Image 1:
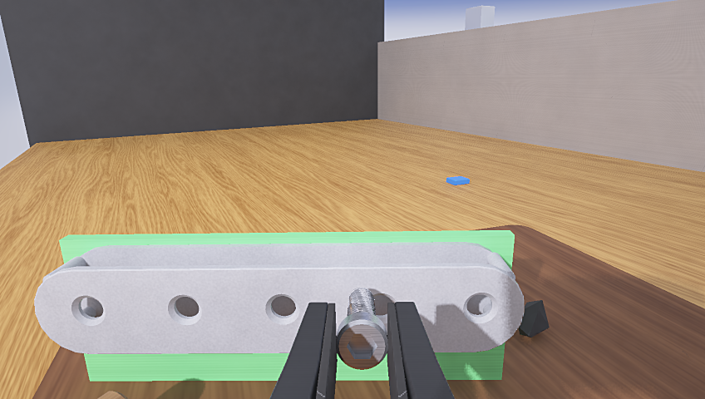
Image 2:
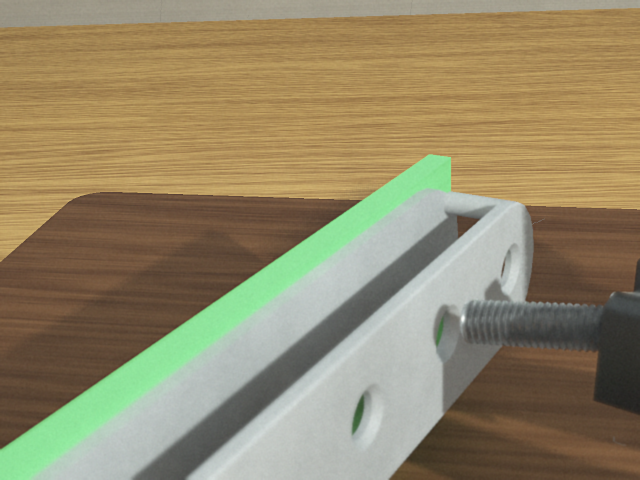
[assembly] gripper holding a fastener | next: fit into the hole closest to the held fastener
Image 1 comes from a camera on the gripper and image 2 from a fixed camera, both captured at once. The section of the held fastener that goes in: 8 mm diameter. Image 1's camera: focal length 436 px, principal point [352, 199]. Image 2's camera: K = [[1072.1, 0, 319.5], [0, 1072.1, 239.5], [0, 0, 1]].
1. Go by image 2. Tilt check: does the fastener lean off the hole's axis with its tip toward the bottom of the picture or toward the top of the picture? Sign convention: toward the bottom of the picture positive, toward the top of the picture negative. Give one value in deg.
+8
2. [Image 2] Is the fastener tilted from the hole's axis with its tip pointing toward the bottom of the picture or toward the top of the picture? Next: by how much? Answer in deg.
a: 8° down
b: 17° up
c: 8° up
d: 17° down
a
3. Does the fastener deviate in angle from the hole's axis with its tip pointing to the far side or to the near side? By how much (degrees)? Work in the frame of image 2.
far side, 4°
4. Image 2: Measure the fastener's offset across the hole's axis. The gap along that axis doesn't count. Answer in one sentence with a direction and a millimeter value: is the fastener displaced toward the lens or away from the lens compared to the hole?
It is displaced 9.0 mm toward the lens.
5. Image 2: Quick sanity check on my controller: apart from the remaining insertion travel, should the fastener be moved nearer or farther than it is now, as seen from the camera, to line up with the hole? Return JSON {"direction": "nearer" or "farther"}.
{"direction": "farther"}
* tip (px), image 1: [361, 299]
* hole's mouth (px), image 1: [381, 308]
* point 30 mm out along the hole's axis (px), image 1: [386, 369]
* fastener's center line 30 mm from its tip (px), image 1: [361, 343]
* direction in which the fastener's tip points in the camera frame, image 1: [0.02, -0.12, 0.99]
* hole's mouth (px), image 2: [448, 334]
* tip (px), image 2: [468, 321]
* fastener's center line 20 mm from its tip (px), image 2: [579, 327]
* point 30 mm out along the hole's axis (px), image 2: [607, 369]
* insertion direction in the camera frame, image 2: [-0.86, -0.16, 0.48]
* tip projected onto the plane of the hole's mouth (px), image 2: [434, 313]
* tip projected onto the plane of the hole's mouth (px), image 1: [361, 289]
